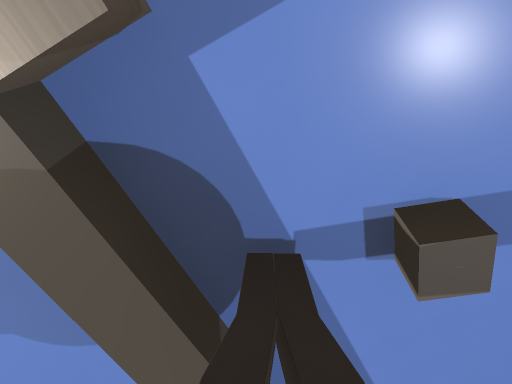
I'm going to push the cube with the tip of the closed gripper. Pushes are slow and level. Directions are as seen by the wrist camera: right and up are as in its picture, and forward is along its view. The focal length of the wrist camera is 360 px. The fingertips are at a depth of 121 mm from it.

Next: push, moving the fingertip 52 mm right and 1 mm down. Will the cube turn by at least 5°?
Yes.
